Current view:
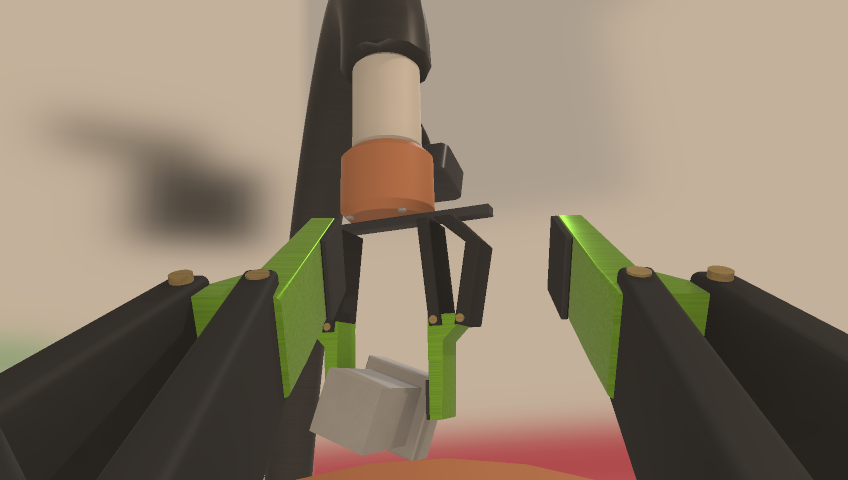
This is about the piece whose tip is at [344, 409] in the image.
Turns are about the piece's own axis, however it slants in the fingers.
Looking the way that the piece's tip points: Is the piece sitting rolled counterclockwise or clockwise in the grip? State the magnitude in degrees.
counterclockwise, 20 deg
